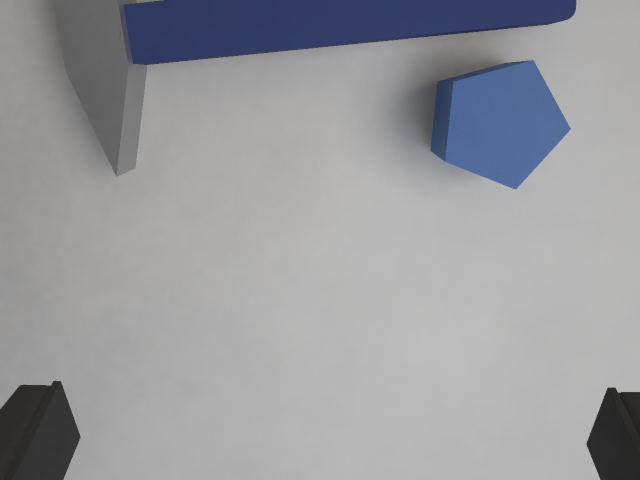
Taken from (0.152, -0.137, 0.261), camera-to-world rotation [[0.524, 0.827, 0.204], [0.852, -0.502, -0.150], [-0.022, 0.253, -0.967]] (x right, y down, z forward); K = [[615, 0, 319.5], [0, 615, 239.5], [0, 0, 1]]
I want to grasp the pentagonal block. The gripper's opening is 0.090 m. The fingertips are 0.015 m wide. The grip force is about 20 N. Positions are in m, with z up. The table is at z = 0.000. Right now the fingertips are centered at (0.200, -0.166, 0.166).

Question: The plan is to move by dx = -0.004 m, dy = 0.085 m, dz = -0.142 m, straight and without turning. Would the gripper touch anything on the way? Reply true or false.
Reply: false

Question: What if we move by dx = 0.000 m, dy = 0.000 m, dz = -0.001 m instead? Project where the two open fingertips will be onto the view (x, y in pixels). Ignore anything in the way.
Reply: (73, 406) and (593, 413)

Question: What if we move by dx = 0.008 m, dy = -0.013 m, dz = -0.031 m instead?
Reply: (102, 390) and (499, 395)

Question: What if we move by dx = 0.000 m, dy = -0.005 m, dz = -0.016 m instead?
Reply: (85, 378) and (539, 383)

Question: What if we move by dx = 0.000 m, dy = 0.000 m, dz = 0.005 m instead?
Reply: (59, 423) and (607, 430)
